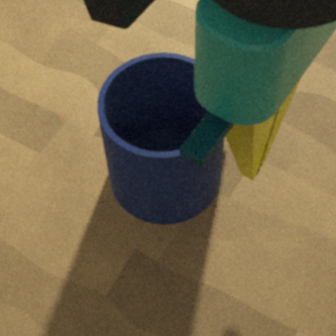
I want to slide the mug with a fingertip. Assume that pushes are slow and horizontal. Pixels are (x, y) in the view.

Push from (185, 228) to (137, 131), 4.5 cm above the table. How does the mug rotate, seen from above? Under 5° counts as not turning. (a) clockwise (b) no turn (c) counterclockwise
a
